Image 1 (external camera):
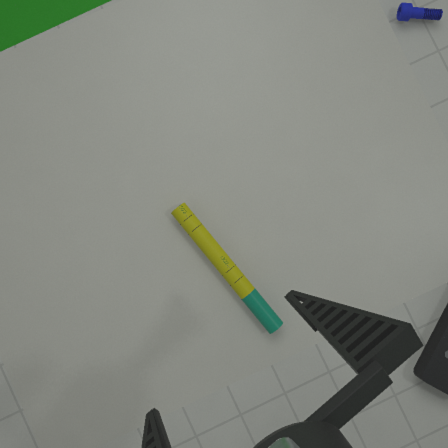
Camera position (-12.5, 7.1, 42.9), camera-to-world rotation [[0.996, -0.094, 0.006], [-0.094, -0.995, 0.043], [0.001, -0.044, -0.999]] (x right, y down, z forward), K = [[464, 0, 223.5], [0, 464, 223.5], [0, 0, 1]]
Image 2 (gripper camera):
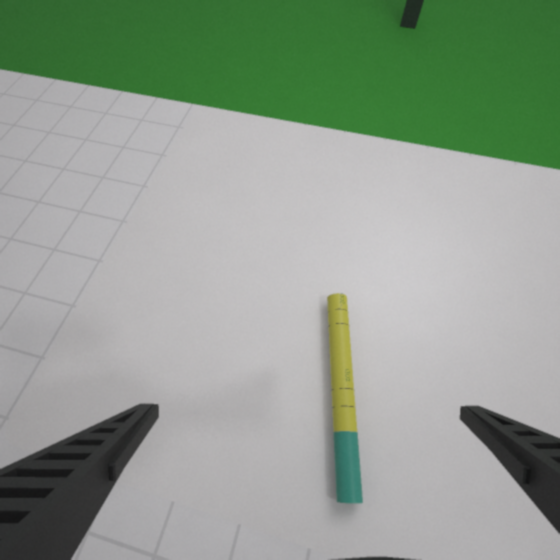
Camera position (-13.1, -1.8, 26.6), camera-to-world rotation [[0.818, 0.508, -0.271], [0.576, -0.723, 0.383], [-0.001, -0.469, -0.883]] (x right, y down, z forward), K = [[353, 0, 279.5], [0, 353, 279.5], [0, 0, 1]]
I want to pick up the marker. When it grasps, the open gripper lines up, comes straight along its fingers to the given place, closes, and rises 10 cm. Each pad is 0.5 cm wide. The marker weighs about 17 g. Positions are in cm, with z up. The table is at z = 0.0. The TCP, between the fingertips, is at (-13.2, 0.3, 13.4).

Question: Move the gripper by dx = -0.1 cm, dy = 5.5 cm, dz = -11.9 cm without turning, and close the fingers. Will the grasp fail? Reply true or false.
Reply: true

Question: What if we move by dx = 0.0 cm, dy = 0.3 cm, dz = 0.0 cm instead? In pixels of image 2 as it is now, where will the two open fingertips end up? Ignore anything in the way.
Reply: (164, 403) and (462, 405)

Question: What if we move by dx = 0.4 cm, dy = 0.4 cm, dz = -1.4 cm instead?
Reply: (185, 411) and (457, 413)

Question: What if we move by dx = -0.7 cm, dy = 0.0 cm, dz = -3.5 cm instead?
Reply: (170, 412) and (407, 414)

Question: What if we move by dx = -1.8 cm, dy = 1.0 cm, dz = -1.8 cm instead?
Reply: (157, 369) and (407, 371)
